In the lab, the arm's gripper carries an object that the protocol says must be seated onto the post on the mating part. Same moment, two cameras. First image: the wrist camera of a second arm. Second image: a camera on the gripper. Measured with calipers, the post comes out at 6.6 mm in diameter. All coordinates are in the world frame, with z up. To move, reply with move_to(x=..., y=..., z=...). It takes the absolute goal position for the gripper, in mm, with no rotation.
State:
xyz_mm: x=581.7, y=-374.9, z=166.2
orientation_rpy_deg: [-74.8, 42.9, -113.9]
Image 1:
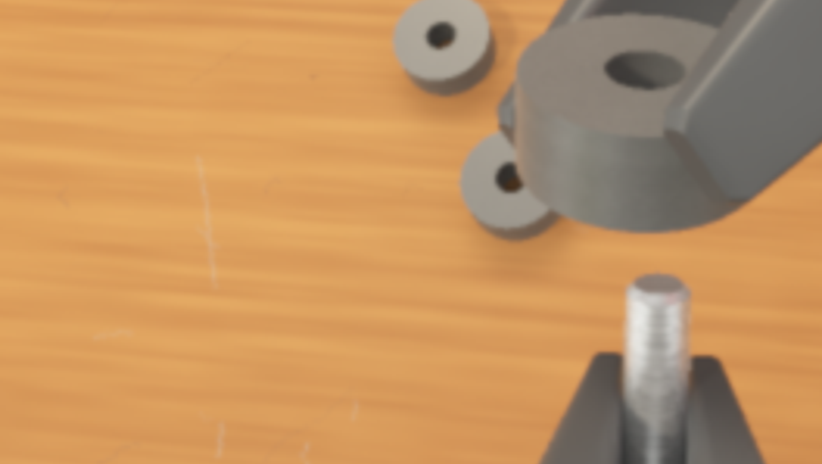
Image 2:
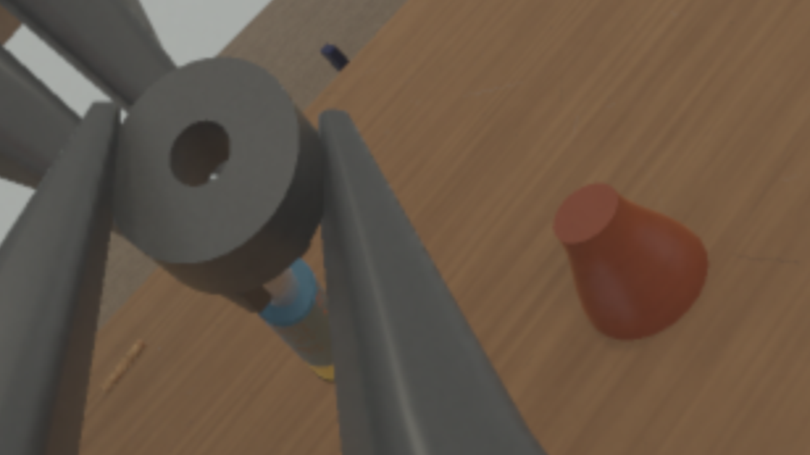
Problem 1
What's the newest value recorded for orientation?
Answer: [-74.8, 42.9, -113.9]
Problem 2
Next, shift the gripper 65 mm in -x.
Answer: move_to(x=516.7, y=-374.9, z=166.2)
